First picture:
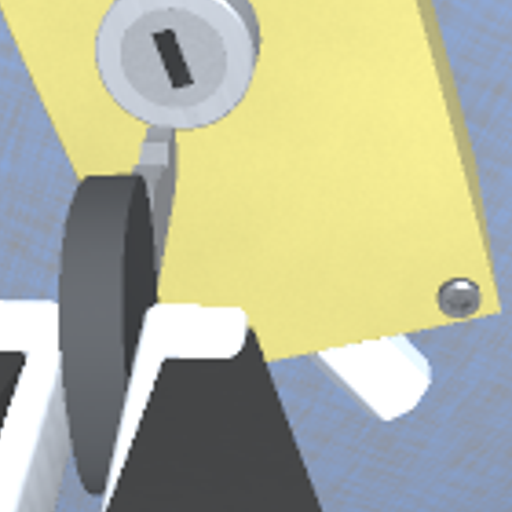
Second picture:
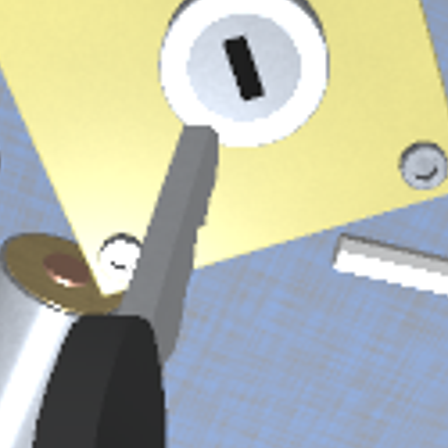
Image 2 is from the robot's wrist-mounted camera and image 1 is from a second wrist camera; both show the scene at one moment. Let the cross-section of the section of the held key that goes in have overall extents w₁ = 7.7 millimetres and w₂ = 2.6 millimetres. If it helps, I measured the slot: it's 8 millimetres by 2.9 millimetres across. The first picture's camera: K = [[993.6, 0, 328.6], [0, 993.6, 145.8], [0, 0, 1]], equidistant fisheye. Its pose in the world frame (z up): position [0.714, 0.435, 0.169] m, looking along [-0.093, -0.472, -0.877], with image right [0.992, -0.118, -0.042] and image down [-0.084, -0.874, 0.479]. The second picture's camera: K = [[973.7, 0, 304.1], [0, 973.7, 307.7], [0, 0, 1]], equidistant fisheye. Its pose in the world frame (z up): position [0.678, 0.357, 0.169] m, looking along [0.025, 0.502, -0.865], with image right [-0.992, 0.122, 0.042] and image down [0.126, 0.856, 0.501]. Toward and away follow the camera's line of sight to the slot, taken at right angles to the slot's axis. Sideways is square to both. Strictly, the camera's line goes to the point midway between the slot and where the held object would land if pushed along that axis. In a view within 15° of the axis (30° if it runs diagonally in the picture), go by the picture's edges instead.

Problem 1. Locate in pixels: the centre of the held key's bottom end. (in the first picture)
[163, 142]
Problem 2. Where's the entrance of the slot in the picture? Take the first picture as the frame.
[173, 59]
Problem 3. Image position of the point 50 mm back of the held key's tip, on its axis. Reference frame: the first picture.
[100, 404]
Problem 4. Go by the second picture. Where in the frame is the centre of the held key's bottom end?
[205, 143]
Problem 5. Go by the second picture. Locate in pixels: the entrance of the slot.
[244, 68]
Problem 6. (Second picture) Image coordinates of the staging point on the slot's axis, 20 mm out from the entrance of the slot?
[240, 123]
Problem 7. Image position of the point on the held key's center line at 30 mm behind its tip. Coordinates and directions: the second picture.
[141, 356]
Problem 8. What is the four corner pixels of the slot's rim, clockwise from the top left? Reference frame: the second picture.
[221, 41], [244, 34], [265, 94], [243, 102]
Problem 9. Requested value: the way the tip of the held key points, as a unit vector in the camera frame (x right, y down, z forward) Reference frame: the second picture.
[0.08, -0.65, 0.75]
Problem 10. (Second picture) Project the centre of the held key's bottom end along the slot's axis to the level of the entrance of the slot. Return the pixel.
[215, 75]
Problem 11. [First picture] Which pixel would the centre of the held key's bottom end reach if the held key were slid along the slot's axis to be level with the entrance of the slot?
[199, 53]
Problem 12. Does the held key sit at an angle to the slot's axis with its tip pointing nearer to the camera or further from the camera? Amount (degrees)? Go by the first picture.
further, 13°
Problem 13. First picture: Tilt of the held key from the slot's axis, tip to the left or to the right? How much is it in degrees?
left, 2°
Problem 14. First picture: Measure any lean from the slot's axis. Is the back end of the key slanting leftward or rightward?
It slants rightward.
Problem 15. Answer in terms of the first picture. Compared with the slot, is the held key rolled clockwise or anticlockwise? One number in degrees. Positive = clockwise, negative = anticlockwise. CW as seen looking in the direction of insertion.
17
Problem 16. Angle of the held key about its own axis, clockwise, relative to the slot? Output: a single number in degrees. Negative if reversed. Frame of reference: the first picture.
17
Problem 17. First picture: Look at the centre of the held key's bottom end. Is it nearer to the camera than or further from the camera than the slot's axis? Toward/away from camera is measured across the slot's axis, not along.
nearer
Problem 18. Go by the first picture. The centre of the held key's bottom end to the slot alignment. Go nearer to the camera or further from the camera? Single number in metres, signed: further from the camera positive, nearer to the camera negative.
0.0022
